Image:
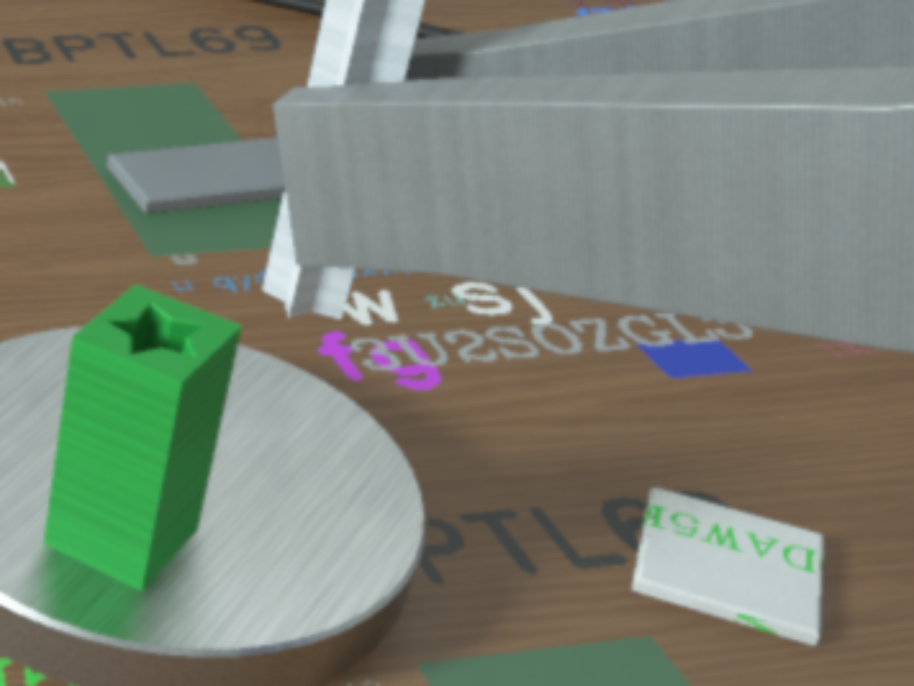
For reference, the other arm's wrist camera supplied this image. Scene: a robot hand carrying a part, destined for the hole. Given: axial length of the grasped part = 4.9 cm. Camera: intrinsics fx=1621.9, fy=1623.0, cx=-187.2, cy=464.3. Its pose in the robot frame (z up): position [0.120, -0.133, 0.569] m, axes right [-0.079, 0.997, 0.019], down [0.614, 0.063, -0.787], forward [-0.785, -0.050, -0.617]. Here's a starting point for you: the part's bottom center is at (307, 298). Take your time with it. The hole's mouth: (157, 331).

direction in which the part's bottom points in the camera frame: [-0.02, 0.79, 0.62]
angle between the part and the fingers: 70 deg
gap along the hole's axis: 1.4 cm
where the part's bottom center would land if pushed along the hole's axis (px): (287, 381)
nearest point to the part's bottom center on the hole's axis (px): (172, 249)
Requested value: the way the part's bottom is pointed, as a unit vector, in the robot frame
[0.00, 0.00, -1.00]
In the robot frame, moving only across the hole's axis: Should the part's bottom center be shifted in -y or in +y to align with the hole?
-y
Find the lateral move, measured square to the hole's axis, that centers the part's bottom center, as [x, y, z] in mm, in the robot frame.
[-11.7, -17.9, 0.0]
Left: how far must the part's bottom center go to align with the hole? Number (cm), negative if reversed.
2.0
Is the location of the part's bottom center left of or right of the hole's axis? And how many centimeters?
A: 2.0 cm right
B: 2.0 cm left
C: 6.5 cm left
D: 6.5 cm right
A
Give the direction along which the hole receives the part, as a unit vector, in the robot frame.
[0.00, 0.00, -1.00]
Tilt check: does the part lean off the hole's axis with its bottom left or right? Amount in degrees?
0 deg
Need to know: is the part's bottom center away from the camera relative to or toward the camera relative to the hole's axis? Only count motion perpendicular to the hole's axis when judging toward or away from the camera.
toward
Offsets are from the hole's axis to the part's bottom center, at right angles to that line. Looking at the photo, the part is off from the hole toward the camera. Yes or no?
Yes
